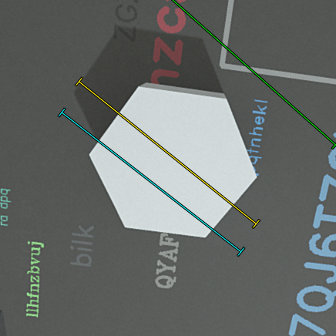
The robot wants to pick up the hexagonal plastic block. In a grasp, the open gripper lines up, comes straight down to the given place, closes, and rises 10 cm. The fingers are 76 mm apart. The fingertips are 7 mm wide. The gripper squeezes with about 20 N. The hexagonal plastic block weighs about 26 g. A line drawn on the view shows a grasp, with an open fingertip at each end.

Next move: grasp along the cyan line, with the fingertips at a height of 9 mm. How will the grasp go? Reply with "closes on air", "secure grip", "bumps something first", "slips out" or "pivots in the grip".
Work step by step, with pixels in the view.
Open fingertips: (61, 112) and (241, 251)
Way in: clear.
The fingers overlap it by 7 mm from their tips.
Width at the pads: 45 mm
Once gripped, the pads press on it head-on.
Weight: about 26 g
Center of mass: (175, 159), 11 mm horizontally from the middle of where it's gripped
The pads can hold that.
Answer: secure grip
